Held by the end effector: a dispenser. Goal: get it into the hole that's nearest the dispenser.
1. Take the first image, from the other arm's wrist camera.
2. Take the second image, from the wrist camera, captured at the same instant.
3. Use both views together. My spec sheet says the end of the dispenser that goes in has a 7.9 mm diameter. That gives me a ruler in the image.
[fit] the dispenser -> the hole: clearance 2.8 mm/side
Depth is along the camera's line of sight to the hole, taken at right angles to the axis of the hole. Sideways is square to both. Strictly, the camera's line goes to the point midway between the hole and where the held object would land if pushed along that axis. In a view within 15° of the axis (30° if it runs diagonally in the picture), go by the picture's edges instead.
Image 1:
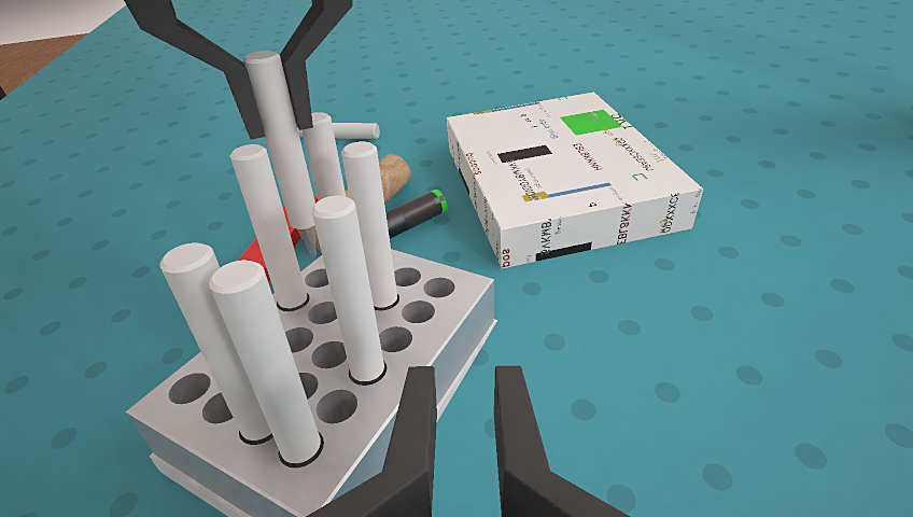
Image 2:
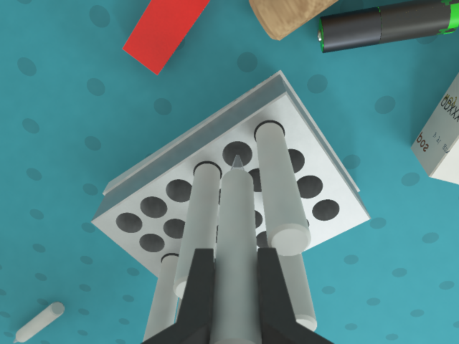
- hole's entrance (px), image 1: (320, 277)
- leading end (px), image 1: (314, 256)
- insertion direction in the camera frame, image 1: [0.04, 0.81, 0.59]
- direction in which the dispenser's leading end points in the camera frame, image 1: [0.03, 0.79, 0.62]
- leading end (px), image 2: (237, 156)
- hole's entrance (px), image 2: (237, 154)
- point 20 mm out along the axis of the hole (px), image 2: (237, 178)
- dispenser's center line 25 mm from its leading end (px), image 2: (237, 192)
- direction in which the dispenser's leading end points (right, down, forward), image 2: [0.03, -0.56, 0.83]
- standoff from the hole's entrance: 8.8 mm
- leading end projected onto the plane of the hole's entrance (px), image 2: (237, 146)
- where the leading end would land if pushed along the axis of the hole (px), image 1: (318, 272)
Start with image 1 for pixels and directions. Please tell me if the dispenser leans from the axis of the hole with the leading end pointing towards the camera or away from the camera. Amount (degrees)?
2° away
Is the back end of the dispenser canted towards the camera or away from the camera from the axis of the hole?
towards
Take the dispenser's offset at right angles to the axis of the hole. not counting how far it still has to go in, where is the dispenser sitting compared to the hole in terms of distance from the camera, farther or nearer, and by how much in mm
farther, 4.0 mm
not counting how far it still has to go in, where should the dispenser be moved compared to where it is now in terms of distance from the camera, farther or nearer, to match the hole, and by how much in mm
nearer, 4.0 mm
